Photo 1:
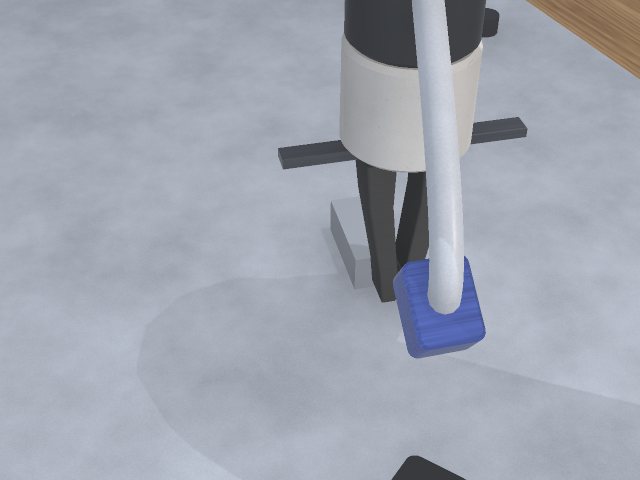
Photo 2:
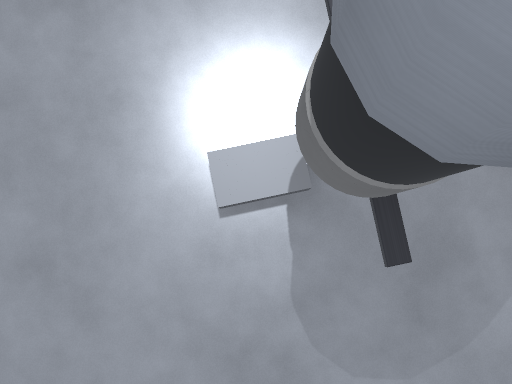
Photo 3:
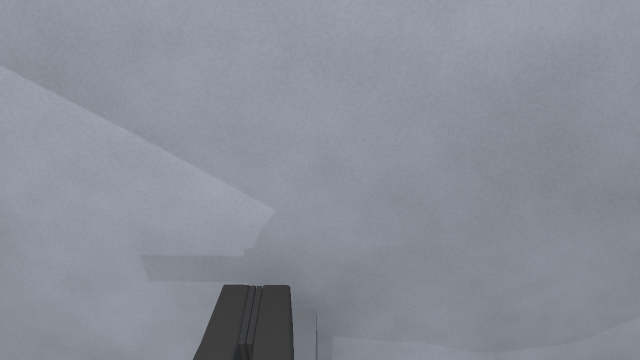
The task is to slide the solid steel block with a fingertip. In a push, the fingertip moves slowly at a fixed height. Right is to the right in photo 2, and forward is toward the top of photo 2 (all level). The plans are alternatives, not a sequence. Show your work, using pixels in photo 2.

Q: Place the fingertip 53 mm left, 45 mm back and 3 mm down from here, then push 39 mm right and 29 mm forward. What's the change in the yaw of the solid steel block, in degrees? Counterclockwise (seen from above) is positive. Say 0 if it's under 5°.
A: Center of mass: (259, 171)
Path: (251, 226) to (313, 180)
Looking along the push, its line passes 25 mm right of the center of mass.
Pushing on the right turns it counterclockwise.
Answer: 17

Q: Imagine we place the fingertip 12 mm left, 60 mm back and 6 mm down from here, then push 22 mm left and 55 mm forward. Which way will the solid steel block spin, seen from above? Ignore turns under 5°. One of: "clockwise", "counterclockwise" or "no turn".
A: Center of mass: (259, 171)
Path: (316, 250) to (281, 164)
Looking along the push, its line passes 15 mm right of the center of mass.
Pushing on the right turns it counterclockwise.
Answer: counterclockwise
